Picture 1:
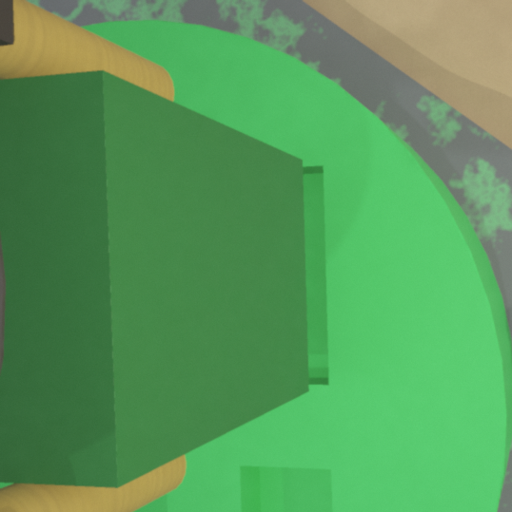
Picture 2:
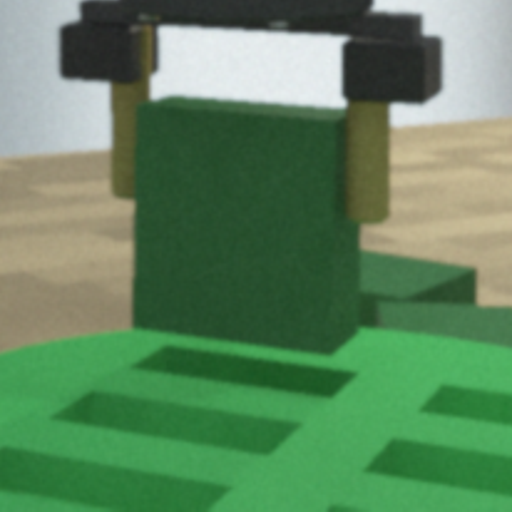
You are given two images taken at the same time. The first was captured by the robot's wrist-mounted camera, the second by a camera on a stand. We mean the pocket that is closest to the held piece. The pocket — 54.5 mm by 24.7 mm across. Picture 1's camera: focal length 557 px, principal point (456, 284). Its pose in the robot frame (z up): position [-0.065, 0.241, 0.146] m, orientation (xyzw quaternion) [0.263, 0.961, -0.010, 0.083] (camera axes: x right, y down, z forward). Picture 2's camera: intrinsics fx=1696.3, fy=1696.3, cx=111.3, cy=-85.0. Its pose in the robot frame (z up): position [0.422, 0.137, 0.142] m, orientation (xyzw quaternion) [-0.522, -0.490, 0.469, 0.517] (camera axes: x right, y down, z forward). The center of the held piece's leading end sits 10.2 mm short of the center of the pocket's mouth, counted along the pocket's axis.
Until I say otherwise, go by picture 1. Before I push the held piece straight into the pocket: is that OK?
Yes. It's lined up and straight, so slide it straight in.
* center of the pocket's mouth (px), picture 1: (279, 276)
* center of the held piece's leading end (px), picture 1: (258, 277)
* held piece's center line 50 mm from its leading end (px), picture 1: (80, 281)
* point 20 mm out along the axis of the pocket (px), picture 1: (235, 277)
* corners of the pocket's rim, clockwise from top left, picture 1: (231, 170), (323, 165), (329, 385), (237, 383)
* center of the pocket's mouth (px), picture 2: (244, 370)
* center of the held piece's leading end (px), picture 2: (244, 331)
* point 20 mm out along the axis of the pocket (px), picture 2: (245, 292)
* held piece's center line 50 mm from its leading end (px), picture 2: (248, 137)
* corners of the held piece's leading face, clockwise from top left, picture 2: (131, 328), (167, 307), (358, 333), (330, 356)
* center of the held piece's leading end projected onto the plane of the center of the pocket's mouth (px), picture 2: (244, 370)
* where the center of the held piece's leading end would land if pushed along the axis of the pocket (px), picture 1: (279, 276)
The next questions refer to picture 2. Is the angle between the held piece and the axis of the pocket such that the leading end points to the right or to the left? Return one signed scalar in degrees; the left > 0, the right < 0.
0
